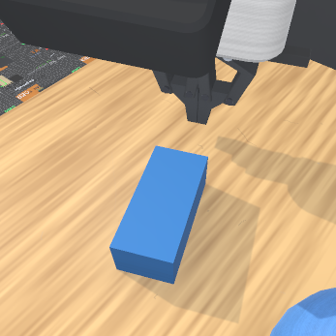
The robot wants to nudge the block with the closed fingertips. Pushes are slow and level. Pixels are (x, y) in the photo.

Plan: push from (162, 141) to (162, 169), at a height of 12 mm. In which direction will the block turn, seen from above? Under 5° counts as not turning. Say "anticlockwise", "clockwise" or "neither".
neither
